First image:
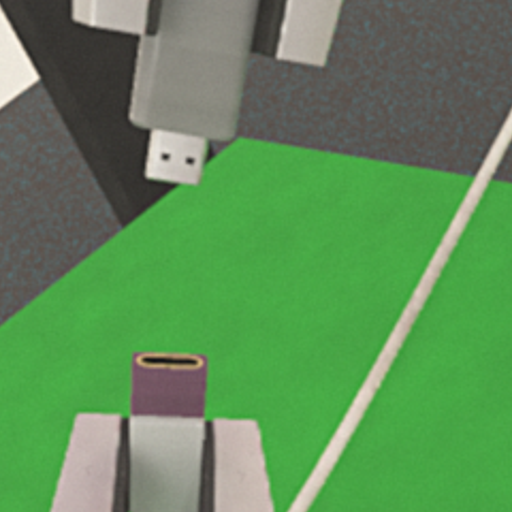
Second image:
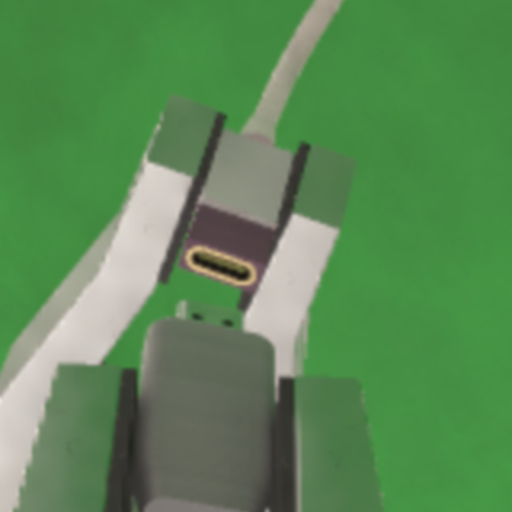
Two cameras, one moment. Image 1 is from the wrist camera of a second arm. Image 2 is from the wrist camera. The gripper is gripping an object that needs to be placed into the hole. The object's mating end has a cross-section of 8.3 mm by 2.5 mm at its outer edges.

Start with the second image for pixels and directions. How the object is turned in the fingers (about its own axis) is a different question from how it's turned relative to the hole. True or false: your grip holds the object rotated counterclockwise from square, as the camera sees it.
False
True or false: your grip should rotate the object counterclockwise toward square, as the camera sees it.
True
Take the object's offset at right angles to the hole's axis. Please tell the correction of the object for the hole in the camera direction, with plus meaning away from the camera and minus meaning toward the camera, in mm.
+12.5 mm
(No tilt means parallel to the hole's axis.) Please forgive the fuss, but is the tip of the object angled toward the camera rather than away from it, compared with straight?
No
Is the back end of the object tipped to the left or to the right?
right
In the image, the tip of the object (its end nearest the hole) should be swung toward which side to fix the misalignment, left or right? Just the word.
right
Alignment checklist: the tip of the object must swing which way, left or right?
right
